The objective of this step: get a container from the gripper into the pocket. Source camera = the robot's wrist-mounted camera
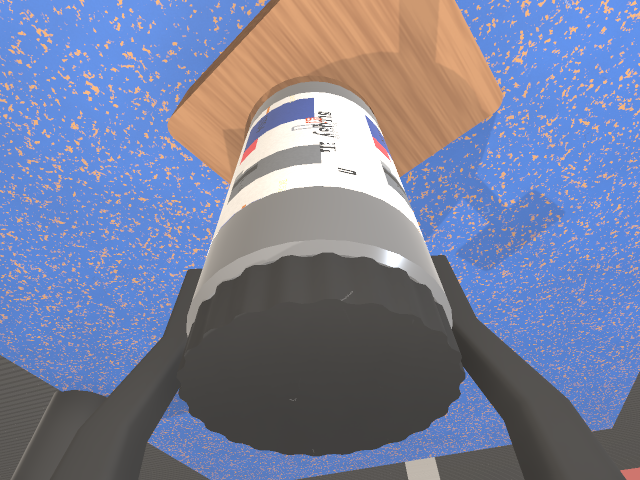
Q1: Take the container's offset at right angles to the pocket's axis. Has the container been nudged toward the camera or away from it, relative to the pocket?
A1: Away from it
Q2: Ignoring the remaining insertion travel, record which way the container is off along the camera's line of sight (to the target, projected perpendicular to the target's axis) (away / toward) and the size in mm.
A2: Away, 1 mm
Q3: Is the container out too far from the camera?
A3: Yes
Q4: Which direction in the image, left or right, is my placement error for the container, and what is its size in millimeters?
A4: Right, 1 mm
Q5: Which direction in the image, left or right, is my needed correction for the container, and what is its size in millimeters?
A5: Left, 1 mm
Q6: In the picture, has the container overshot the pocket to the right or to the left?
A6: It has overshot to the right.
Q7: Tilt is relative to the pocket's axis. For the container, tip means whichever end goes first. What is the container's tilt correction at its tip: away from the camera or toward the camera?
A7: The tip needs 3° toward the camera.
